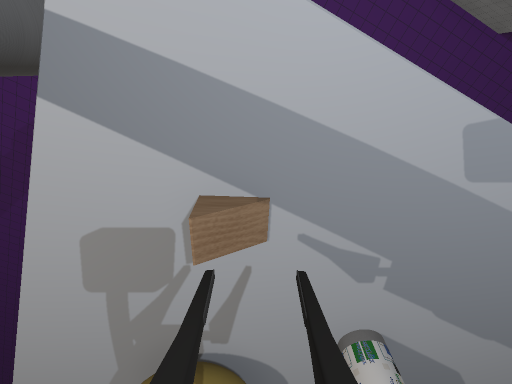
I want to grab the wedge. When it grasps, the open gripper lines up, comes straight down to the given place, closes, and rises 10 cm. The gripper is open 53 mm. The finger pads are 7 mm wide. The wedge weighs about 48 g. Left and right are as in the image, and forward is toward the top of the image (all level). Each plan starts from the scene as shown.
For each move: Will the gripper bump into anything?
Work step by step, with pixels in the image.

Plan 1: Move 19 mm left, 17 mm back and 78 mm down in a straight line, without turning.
Path of the gripper's tip: (255, 273) to (236, 227)
Height above the table: 95 mm to 16 mm
After 62 mm, a finger hits the wedge at (204, 233).
Answer: Yes

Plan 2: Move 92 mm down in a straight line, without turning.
Path of the gripper's tip: (255, 273) to (256, 205)
Height above the table: 95 mm to 3 mm
After 66 mm, a finger hits the wedge at (220, 216).
Answer: Yes

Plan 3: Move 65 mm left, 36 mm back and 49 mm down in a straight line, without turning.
Path of the gripper's tip: (255, 273) to (183, 263)
Height above the table: 95 mm to 46 mm
Nothing is in the way.
Answer: No

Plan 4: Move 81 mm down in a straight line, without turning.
Path of the gripper's tip: (255, 273) to (256, 211)
Height above the table: 95 mm to 14 mm
After 67 mm, a finger hits the wedge at (221, 216).
Answer: Yes
